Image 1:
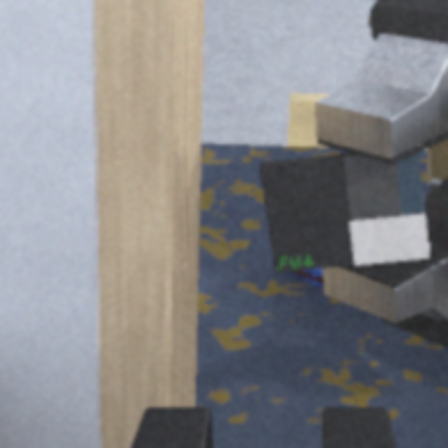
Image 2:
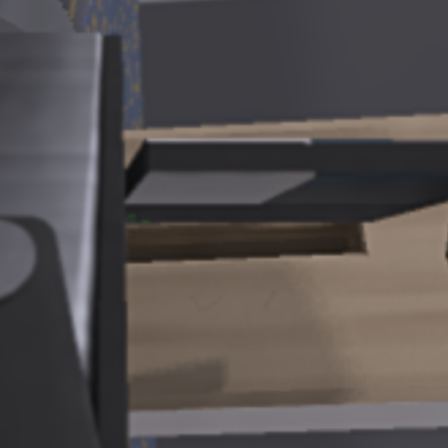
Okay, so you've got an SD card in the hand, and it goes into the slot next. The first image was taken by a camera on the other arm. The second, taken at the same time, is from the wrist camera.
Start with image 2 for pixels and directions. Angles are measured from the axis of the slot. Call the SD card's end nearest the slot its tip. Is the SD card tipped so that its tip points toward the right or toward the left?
Its tip points toward the left.
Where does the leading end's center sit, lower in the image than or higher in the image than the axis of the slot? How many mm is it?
0.0 mm
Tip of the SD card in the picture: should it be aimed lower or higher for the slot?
lower
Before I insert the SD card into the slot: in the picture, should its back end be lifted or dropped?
Lifted
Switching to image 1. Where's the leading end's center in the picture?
(267, 218)
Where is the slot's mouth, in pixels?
(186, 210)
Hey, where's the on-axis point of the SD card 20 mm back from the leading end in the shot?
(364, 208)
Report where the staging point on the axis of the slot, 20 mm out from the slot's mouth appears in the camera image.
(282, 220)
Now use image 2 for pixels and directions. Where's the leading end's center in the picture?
(240, 210)
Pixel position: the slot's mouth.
(239, 240)
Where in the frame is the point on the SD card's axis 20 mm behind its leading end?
(296, 182)
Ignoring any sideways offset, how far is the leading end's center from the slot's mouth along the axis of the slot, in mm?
16.9 mm
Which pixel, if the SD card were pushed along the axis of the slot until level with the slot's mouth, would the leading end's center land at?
(239, 240)
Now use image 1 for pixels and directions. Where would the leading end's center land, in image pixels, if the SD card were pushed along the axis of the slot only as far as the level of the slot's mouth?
(186, 210)
